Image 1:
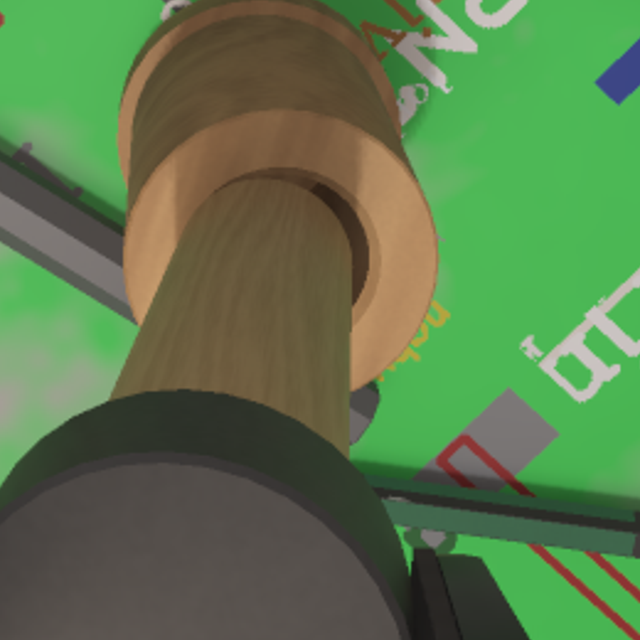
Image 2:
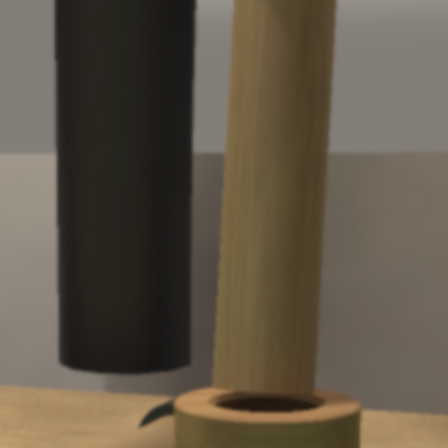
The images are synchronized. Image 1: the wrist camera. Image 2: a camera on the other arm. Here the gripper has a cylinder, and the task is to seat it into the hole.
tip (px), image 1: (264, 265)
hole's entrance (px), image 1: (280, 263)
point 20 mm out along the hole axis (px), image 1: (292, 330)
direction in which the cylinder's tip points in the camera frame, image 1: [0.12, -0.11, 0.99]
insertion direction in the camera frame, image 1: [0.02, -0.22, 0.98]
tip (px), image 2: (263, 390)
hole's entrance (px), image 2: (267, 401)
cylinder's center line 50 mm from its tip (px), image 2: (277, 133)
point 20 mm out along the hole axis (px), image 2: (268, 298)
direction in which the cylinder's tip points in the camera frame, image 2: [-0.05, 1.00, 0.02]
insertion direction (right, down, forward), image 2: [0.00, 0.99, 0.16]
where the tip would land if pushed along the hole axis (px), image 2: (263, 399)
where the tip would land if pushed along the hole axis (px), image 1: (263, 260)
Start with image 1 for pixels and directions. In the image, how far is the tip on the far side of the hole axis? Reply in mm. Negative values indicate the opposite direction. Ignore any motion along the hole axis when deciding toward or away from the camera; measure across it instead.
-0.7
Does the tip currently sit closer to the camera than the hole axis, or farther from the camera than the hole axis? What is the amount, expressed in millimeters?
closer, 0.7 mm
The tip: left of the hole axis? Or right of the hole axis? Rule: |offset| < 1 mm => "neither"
left
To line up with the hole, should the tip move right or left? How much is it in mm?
right, 1.9 mm
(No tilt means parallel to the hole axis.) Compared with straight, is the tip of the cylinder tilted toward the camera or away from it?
The tip is tilted 7° away from the camera.
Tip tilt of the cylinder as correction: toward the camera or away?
As correction, the tip should be tilted 7° toward the camera.
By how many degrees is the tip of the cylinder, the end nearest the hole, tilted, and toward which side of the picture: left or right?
5° to the right
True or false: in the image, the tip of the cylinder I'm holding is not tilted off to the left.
True
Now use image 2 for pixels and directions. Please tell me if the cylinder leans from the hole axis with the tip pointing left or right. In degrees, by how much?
left, 3 degrees
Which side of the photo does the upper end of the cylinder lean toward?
The right.
